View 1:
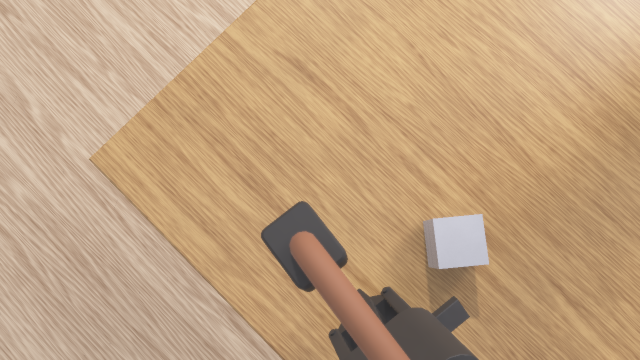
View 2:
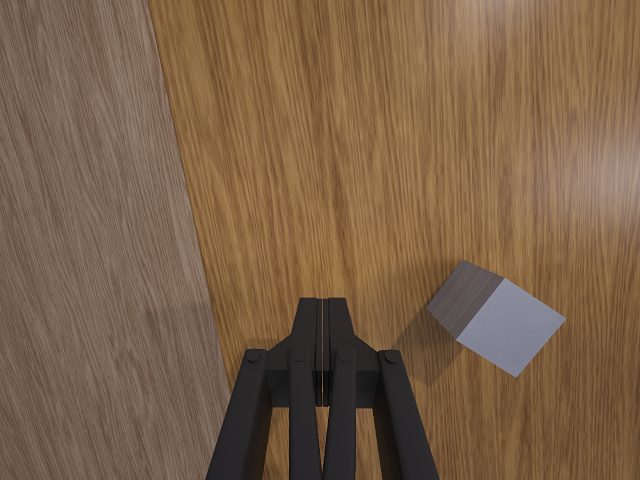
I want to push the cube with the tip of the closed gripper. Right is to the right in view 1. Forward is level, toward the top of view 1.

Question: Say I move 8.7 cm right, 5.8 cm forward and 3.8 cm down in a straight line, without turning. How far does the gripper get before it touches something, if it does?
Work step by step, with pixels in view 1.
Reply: Path of the gripper's tip: (357, 308) to (460, 229)
Height above the table: 4.8 cm to 1.0 cm
After 5.2 cm, a finger hits the cube at (439, 268).
Answer: About 5.2 cm
